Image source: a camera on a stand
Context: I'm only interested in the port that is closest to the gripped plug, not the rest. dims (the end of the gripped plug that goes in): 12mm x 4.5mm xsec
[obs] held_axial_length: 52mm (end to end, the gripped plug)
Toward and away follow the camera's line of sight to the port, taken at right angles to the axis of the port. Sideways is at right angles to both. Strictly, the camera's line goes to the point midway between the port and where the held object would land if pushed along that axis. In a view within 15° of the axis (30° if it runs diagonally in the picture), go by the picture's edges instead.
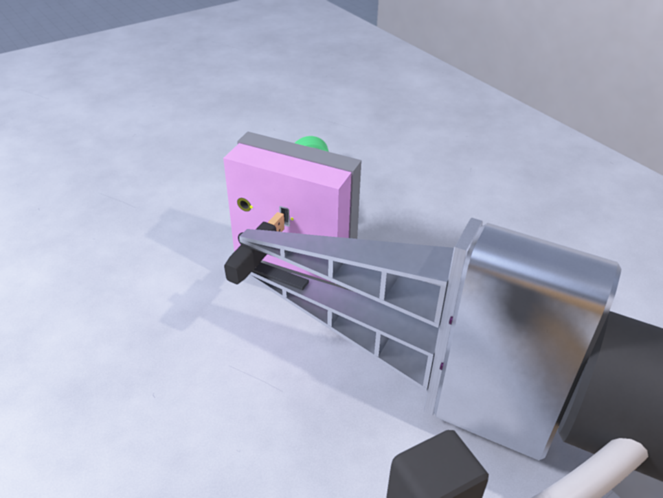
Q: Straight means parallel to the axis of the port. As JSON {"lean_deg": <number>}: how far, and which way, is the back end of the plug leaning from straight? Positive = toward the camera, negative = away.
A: {"lean_deg": -5}
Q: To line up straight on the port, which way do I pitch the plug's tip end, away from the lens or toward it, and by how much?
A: Away from the lens, 5°
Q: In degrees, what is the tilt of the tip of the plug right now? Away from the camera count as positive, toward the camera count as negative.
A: -5°
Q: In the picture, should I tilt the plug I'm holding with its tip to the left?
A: Yes
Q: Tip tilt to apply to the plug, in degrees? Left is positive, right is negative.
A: +2°
